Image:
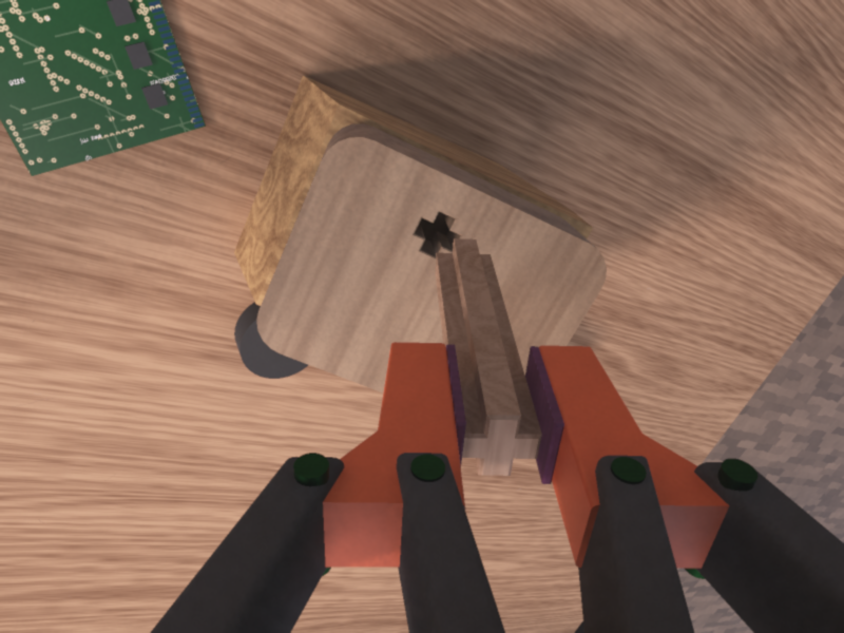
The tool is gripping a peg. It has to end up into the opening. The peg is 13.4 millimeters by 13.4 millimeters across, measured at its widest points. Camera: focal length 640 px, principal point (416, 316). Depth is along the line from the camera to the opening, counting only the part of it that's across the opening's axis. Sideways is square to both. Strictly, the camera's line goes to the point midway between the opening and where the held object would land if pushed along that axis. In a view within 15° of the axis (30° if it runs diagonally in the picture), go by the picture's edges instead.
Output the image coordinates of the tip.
(462, 262)
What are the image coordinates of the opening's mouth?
(437, 235)
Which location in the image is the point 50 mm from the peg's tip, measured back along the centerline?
(487, 388)
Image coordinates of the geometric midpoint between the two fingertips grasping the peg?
(488, 373)
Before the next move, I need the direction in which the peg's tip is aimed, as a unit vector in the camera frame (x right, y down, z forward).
[-0.03, -0.53, 0.84]
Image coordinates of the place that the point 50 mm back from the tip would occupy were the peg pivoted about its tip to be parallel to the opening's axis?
(500, 350)
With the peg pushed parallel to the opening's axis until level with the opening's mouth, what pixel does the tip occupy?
(444, 221)
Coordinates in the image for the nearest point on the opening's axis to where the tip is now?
(453, 278)
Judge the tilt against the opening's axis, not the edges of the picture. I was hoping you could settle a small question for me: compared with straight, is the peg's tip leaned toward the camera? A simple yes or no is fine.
Yes
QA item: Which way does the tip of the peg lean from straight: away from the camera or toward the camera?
The tip leans 8° toward the camera.
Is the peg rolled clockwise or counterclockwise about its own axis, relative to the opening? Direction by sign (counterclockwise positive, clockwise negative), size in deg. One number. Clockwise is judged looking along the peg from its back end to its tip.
23
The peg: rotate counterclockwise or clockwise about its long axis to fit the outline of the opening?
Clockwise
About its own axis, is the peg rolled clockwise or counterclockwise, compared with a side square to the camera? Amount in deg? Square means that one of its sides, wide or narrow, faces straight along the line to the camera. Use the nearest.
Clockwise, 15°
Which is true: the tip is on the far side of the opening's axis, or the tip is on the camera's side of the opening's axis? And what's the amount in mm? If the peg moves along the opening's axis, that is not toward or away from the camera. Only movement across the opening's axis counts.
Camera's side, 3.0 mm
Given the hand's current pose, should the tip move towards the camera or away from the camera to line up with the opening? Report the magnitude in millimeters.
Away, 3.0 mm
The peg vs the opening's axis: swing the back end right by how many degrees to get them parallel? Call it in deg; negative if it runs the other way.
5
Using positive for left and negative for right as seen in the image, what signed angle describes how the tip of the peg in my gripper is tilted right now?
-5°
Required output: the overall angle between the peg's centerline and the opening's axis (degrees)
10°
